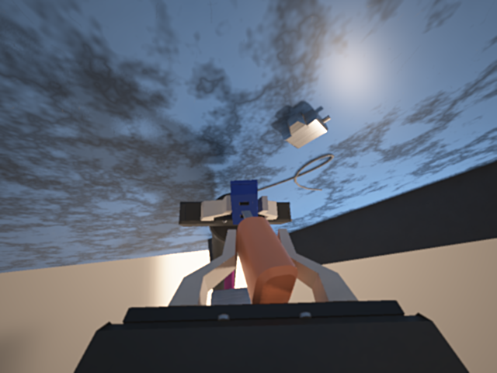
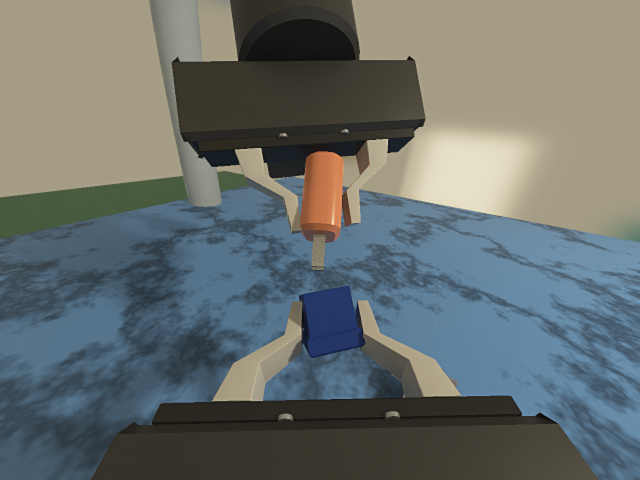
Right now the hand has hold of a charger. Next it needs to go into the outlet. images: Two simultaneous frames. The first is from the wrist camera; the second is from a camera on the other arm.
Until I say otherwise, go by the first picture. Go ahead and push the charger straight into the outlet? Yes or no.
No. Tilt the charger's back end 14° to the left, pivoting on its tip. Twist it 10° anticlockwise, as seen from its back end. Then slide it straight in.
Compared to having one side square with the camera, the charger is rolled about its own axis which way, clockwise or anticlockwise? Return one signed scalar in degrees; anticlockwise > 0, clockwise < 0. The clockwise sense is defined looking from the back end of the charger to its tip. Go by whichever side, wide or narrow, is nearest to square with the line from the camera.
-26
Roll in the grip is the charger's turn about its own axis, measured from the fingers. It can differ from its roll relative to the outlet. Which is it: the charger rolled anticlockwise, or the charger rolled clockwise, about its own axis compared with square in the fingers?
clockwise
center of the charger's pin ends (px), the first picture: (244, 218)
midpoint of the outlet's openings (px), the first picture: (244, 210)
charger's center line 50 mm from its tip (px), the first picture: (266, 269)
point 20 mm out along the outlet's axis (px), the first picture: (244, 224)
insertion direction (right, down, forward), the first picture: [-0.02, -0.43, 0.90]
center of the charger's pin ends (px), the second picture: (317, 269)
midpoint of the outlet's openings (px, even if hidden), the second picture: (321, 291)
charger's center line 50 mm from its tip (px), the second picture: (323, 185)
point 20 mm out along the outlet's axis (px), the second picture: (314, 254)
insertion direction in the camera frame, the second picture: [0.18, 0.96, -0.23]
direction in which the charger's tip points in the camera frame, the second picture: [-0.07, 0.96, -0.26]
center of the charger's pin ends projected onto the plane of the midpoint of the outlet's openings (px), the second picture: (321, 291)
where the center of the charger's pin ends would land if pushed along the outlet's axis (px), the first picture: (244, 210)
